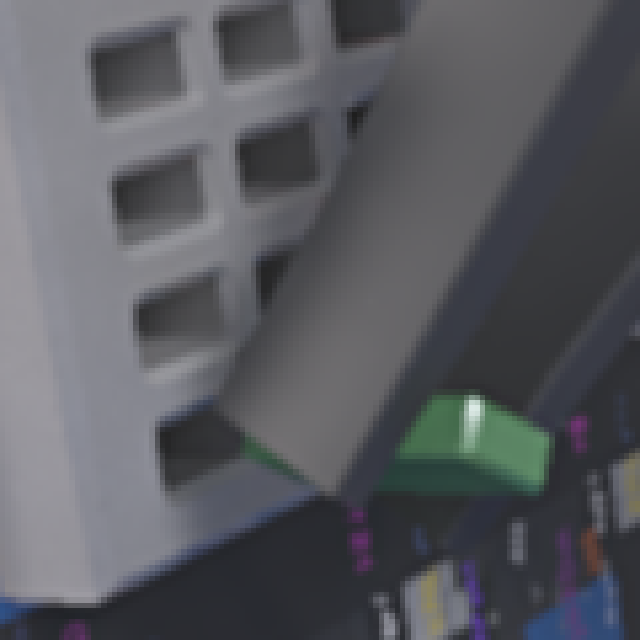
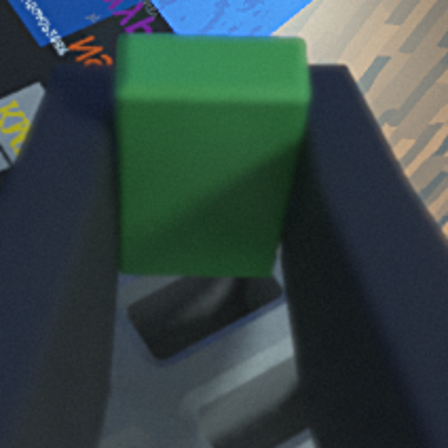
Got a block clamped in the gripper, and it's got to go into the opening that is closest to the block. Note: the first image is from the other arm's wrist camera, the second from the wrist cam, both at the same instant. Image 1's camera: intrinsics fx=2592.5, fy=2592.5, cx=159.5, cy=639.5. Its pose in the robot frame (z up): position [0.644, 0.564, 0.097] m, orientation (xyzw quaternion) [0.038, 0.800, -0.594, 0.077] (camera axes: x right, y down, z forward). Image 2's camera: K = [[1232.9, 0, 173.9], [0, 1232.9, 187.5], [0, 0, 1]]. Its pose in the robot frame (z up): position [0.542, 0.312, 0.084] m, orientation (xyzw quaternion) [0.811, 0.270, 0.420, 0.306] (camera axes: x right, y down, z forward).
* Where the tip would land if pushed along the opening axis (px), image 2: [193, 295]
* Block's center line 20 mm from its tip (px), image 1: [428, 445]
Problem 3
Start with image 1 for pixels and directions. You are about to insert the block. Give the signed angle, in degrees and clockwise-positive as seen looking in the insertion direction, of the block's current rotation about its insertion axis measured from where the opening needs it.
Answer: +31.0°
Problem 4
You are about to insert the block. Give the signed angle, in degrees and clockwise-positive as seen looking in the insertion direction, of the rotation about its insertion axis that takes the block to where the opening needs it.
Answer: -31.0°
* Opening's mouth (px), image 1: [209, 443]
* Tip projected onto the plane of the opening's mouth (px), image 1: [216, 445]
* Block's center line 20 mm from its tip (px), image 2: [206, 136]
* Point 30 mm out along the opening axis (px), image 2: [216, 133]
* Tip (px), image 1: [283, 445]
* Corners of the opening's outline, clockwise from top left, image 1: [160, 430], [246, 392], [256, 456], [171, 495]
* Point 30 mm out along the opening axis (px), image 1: [426, 444]
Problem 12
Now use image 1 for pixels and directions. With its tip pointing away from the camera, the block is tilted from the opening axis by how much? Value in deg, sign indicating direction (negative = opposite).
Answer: 1.2
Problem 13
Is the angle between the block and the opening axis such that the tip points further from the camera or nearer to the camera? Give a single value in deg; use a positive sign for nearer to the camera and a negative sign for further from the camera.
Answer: -1.2
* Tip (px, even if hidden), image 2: [195, 251]
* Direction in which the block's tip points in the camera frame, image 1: [-0.76, -0.05, 0.65]
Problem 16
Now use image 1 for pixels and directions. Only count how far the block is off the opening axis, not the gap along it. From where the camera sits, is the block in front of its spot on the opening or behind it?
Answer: behind
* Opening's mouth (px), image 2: [205, 294]
